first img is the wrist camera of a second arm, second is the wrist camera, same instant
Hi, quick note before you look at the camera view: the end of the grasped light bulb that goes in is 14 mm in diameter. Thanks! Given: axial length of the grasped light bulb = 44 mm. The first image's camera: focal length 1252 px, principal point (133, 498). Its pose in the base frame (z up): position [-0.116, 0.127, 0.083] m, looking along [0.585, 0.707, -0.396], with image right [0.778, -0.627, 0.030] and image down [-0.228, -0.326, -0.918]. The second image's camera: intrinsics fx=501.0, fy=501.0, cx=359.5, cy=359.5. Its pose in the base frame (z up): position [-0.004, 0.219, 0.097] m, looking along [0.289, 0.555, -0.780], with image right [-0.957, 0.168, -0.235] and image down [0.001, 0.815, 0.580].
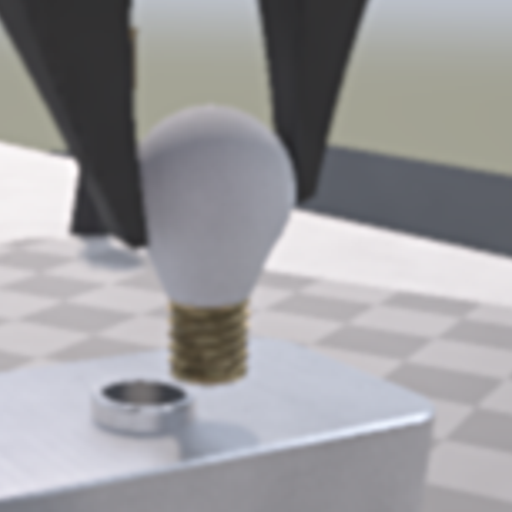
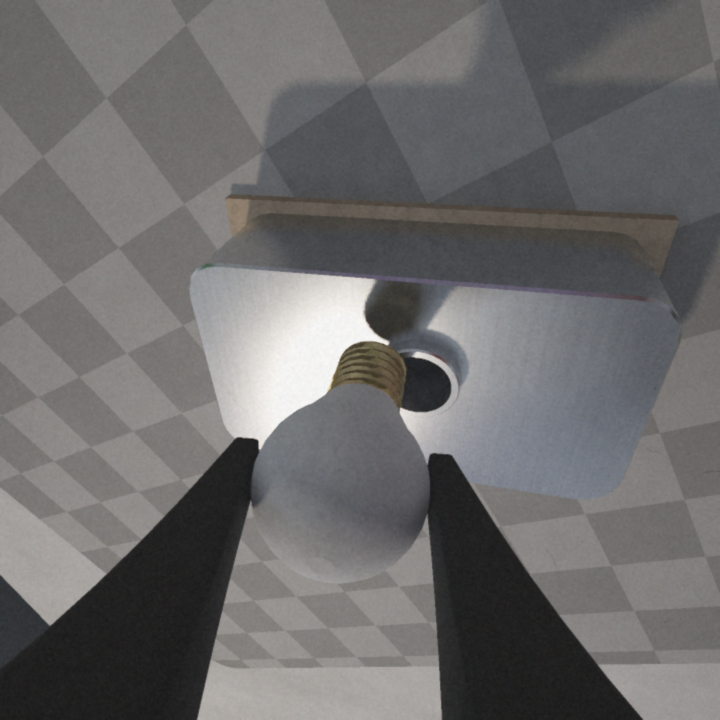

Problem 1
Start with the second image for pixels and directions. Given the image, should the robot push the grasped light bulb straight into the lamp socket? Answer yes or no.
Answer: No. Swing the grasped light bulb's tail end 3° to the left, pivoting on its leading end. Move the grasped light bulb 10 mm to the right and 5 mm away from the viewer. Then guide it straight in.
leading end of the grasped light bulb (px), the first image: (208, 373)
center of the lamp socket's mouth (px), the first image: (144, 393)
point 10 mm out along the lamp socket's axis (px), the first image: (145, 336)
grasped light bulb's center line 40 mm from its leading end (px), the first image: (209, 131)
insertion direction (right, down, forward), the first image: [-0.03, 0.92, 0.40]
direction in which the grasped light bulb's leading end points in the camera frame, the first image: [0.02, 0.90, 0.43]
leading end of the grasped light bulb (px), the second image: (372, 367)
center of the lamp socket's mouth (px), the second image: (416, 385)
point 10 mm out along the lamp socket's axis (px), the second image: (408, 417)
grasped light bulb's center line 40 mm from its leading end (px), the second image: (326, 542)
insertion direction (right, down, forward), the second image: [0.23, -0.58, 0.78]
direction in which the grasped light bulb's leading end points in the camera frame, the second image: [0.18, -0.58, 0.79]
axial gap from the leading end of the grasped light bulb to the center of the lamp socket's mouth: 4 mm
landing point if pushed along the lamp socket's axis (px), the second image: (376, 355)
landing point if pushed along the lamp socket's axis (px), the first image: (206, 397)
